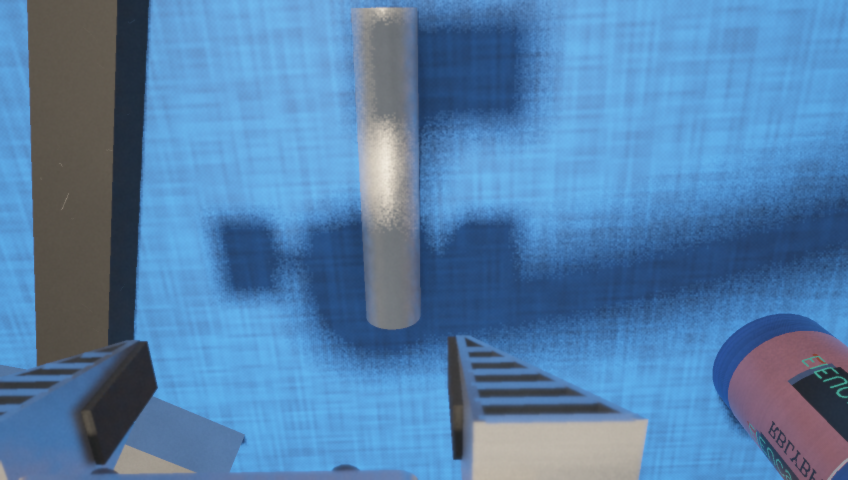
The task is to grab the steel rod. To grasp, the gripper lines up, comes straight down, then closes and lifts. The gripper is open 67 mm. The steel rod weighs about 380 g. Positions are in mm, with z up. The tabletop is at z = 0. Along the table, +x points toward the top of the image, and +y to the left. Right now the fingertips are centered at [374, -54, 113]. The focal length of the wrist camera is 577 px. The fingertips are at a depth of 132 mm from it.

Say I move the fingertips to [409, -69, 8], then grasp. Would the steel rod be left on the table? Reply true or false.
false
